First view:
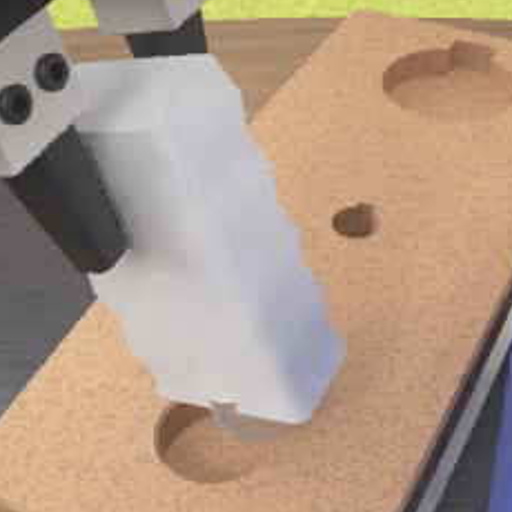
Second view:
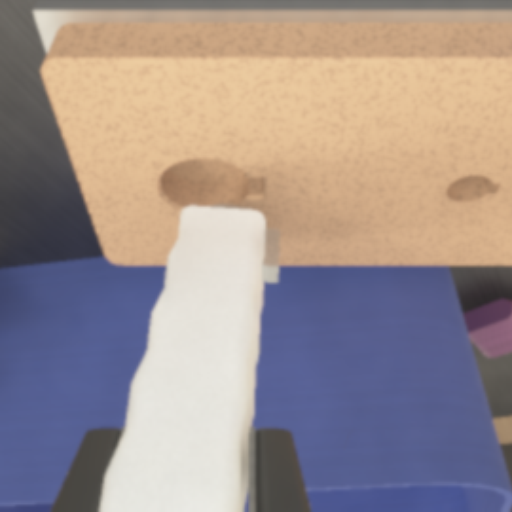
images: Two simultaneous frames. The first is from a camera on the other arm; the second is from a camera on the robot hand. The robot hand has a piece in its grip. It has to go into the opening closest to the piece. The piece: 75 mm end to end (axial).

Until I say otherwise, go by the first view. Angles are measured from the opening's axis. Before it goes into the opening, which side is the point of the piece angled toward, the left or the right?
It's angled toward the right.
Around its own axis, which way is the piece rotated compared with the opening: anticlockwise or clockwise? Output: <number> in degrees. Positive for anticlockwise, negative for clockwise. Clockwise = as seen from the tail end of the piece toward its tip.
0
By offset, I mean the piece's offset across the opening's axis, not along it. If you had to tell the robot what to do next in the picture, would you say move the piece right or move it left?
I'd say move it left.
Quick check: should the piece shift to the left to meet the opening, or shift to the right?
It should shift to the left.
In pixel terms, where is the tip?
(267, 402)
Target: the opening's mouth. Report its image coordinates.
(215, 431)
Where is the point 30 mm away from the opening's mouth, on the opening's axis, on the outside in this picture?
(198, 332)
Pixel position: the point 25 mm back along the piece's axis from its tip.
(222, 316)
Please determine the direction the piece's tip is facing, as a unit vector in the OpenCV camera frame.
[0.30, 0.62, 0.73]
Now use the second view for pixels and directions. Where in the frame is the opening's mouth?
(205, 188)
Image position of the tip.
(228, 232)
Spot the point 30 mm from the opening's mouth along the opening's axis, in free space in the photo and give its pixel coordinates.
(197, 297)
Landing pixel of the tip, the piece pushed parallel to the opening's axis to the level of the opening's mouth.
(229, 208)
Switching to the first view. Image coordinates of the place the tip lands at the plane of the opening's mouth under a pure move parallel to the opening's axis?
(269, 425)
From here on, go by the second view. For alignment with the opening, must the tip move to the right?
no
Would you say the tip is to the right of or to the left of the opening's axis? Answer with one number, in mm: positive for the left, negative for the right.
-6.8
